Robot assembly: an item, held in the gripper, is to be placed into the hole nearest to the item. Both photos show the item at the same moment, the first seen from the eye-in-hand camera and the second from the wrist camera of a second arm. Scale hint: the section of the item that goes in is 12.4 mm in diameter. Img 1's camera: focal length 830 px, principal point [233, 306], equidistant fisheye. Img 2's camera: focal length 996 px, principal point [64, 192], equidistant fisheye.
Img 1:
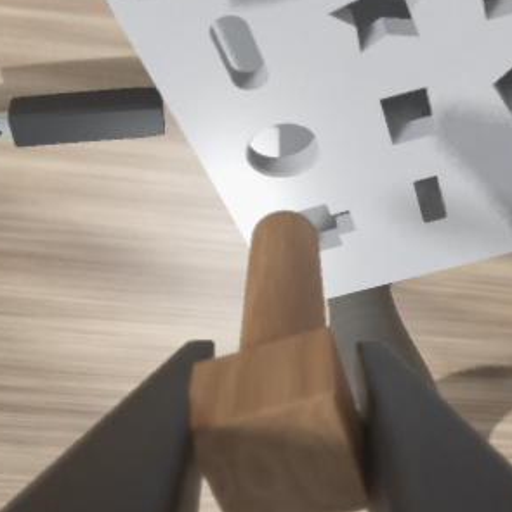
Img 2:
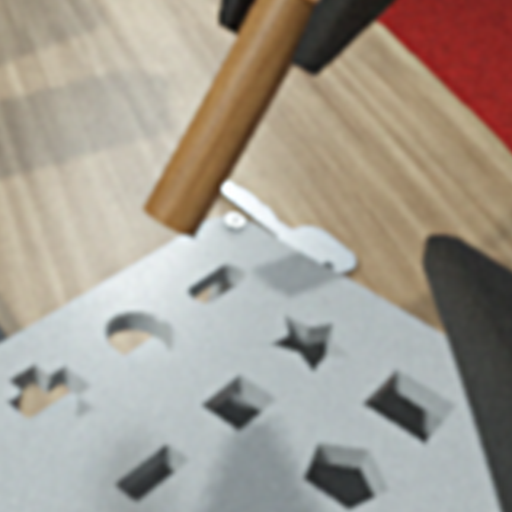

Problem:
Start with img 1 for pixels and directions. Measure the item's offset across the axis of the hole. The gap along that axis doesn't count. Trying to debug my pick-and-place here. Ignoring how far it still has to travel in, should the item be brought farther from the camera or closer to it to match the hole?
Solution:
Farther

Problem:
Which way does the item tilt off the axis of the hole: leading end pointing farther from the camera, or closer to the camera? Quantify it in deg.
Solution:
farther, 29 degrees

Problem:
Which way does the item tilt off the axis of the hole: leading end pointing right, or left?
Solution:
right

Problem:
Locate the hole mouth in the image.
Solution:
[284, 151]

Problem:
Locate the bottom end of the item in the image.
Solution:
[284, 241]

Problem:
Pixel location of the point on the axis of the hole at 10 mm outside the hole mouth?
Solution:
[289, 187]

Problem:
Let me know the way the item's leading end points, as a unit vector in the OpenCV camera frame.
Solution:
[0.06, -0.46, 0.89]

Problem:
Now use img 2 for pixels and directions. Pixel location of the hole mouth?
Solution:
[140, 334]

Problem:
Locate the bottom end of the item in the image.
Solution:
[168, 223]

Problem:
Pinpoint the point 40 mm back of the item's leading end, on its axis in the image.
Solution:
[267, 46]

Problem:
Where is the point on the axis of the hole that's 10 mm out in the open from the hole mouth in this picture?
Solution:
[148, 298]

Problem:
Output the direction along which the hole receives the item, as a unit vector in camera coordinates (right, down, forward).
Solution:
[-0.11, 0.83, 0.55]

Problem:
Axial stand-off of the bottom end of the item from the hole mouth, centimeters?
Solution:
2.64 cm

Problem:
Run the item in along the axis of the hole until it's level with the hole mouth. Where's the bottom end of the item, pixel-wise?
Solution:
[147, 322]

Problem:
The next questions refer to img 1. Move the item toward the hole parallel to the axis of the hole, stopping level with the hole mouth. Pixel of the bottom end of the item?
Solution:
[270, 140]

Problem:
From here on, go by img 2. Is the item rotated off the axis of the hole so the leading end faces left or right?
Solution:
left

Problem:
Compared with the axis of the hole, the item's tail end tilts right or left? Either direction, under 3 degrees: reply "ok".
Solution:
right
